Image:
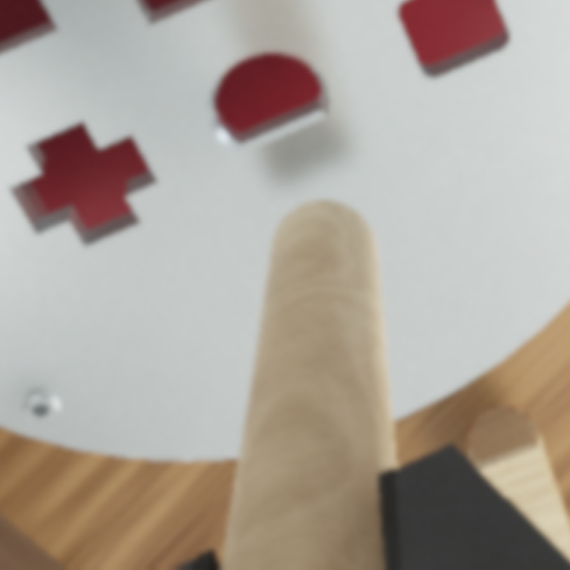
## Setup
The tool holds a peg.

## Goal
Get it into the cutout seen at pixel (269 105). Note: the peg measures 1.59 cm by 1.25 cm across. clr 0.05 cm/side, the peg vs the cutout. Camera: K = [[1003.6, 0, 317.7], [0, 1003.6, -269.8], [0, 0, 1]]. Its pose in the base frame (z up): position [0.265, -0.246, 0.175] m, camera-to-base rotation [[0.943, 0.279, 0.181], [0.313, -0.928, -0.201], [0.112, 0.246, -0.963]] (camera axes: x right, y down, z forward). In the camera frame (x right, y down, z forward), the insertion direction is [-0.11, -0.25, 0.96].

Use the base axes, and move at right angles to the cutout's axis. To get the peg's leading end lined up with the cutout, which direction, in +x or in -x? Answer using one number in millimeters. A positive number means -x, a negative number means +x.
12.7

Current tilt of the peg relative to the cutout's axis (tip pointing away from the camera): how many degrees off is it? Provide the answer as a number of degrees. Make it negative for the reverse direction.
18.9

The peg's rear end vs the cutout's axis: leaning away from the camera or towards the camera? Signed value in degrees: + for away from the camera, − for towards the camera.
-18.9

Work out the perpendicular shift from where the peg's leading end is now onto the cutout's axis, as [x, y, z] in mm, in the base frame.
[-12.7, 15.3, 0.0]

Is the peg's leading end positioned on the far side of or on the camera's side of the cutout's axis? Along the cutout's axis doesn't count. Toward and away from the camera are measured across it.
Far side

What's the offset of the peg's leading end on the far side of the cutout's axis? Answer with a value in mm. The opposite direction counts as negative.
19.2

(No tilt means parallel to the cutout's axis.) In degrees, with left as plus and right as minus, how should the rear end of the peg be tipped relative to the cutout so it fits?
-5.3°

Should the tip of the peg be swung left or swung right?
It should be swung left.

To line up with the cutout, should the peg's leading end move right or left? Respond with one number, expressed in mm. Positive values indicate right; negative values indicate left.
-5.2

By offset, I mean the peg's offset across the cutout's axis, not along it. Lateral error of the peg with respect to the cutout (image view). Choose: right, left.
Right

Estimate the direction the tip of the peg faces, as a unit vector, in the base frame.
[0.22, -0.26, -0.94]
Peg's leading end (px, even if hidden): (324, 252)
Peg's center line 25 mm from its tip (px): (321, 344)
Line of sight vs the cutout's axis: 34.9 deg
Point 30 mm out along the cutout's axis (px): (285, 252)
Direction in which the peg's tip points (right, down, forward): [0.02, 0.07, 1.00]
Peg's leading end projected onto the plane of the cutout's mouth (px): (316, 204)
